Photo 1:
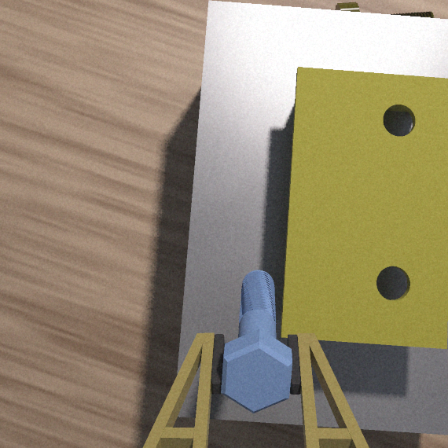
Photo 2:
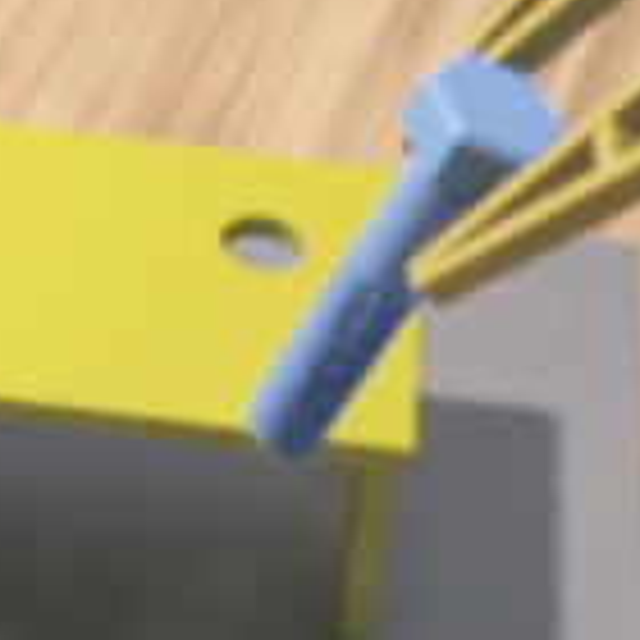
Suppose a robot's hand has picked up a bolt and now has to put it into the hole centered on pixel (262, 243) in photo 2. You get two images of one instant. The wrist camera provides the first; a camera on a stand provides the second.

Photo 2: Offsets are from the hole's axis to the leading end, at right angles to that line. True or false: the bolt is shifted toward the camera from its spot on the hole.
True
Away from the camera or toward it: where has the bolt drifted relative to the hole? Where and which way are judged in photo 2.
Toward it
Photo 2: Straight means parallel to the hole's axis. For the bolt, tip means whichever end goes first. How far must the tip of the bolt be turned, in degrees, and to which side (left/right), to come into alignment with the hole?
21 degrees, right
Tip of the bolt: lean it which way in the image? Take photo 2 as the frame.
Right
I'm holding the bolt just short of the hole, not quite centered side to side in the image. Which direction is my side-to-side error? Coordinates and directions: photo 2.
Rightward.
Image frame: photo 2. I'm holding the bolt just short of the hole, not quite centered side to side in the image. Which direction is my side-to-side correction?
Leftward.
